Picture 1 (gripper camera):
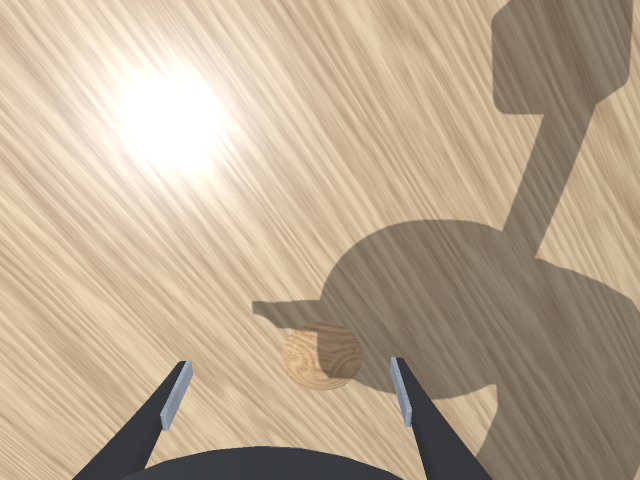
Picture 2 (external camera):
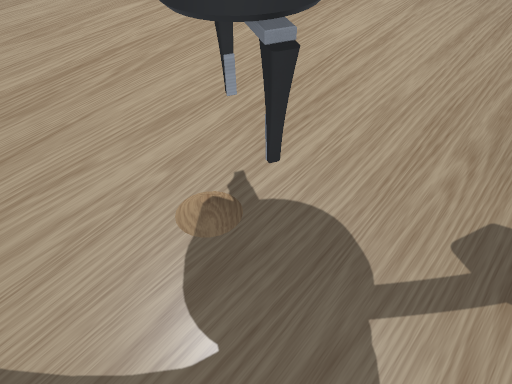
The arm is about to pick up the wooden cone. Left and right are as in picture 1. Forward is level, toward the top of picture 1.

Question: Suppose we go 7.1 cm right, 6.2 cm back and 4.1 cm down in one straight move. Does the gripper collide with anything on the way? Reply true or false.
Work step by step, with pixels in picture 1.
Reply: Path of the gripper's tip: (291, 365) to (434, 415)
Height above the table: 5.1 cm to 1.0 cm
Nothing is in the way.
Answer: false
